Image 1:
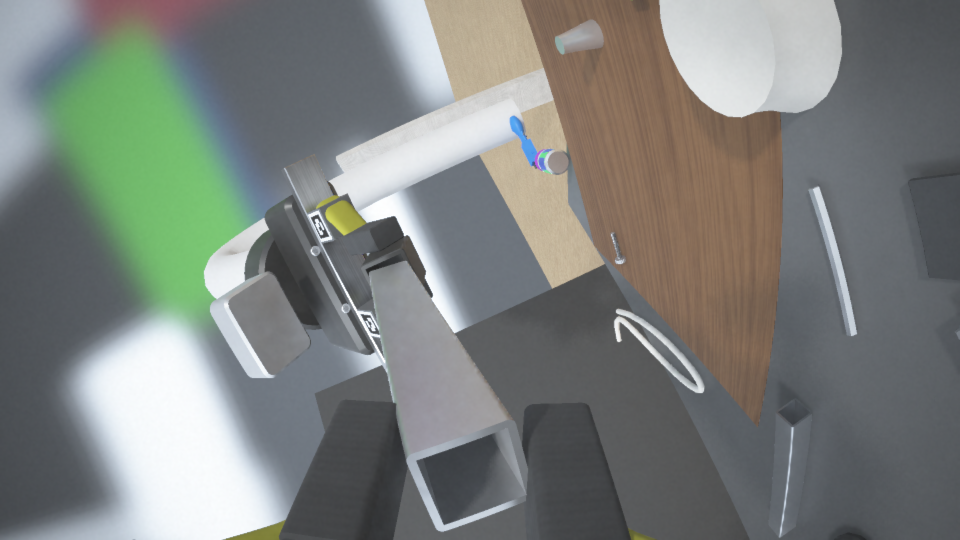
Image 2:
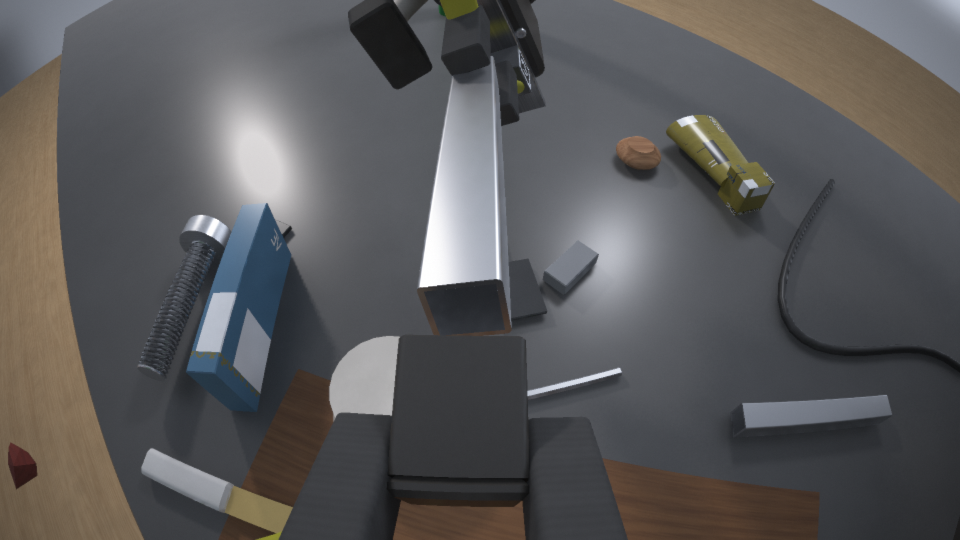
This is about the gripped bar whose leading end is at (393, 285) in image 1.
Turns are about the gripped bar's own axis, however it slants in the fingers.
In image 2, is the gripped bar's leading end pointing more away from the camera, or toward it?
Toward
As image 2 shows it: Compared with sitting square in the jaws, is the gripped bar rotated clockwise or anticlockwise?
Clockwise
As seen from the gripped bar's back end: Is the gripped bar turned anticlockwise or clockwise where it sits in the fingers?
Anticlockwise
